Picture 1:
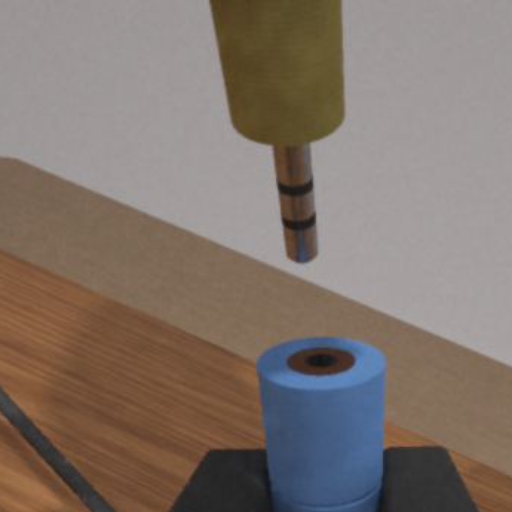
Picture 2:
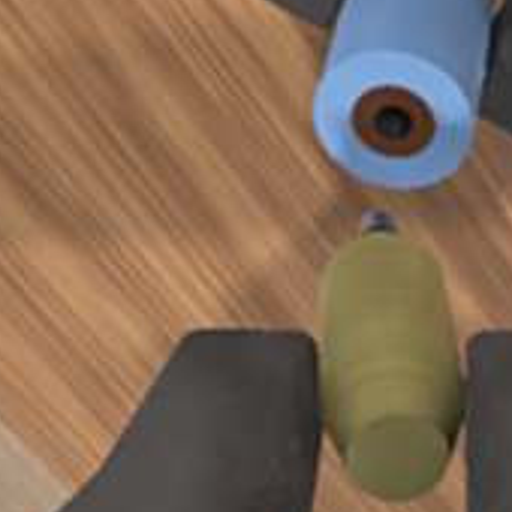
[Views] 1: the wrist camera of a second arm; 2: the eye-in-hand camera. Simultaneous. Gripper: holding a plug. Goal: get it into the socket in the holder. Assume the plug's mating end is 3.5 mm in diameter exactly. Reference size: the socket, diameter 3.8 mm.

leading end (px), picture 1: (302, 256)
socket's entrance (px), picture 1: (321, 361)
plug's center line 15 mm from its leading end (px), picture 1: (286, 102)
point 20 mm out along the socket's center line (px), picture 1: (312, 158)
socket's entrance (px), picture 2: (393, 122)
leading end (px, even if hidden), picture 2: (377, 226)
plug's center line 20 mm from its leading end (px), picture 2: (386, 325)
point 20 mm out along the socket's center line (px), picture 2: (359, 267)
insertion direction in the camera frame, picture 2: [0.10, -0.78, 0.62]
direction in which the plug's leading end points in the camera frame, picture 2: [-0.10, -0.54, 0.83]
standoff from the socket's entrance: 10.5 mm
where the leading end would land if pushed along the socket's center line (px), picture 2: (394, 154)
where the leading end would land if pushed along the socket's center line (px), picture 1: (308, 350)
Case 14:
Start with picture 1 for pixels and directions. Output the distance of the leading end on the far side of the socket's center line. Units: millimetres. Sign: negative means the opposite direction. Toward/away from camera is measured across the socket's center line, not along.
3.3
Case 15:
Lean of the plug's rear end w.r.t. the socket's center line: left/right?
left
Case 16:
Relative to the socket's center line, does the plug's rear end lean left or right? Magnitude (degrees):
2 degrees left
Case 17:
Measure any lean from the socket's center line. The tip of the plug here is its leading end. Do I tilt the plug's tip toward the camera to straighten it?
Yes.
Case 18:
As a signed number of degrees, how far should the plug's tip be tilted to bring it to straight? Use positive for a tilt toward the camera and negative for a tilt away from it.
+21°
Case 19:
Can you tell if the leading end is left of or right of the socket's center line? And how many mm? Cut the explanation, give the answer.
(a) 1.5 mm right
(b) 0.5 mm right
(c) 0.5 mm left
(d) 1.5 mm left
d
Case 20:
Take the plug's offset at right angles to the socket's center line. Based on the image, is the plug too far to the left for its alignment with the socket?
Yes
